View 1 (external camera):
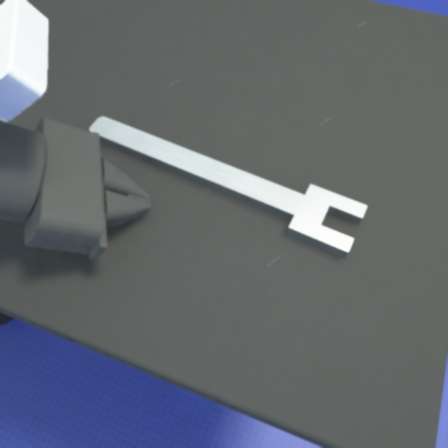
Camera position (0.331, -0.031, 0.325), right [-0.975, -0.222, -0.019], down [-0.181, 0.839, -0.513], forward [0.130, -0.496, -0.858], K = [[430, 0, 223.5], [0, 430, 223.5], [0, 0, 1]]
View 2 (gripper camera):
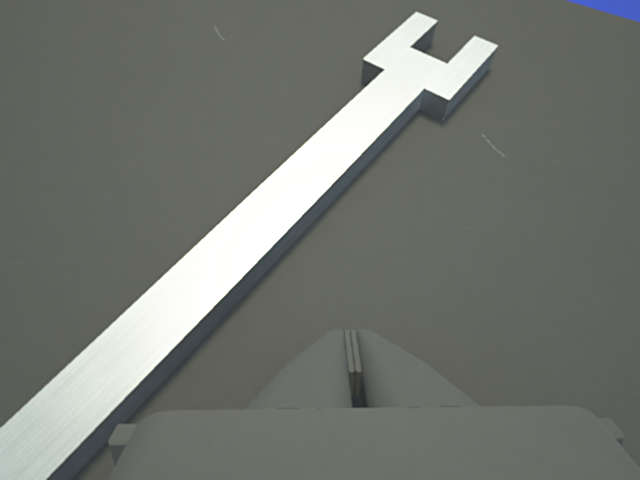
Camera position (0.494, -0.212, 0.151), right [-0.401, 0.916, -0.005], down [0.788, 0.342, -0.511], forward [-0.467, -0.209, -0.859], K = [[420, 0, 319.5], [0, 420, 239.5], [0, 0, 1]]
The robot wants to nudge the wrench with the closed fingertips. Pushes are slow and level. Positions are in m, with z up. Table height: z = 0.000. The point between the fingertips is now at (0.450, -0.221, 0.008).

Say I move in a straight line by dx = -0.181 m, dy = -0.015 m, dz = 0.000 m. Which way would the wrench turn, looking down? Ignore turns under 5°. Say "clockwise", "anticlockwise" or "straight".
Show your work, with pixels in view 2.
The push goes from (349, 341) to (444, 36).
In view 2, it goes mostly up.
The center of mass is at (315, 176).
The push's line passes right of the center of mass.
Pushing up, right of the center of mass, turns it counterclockwise.
Answer: anticlockwise
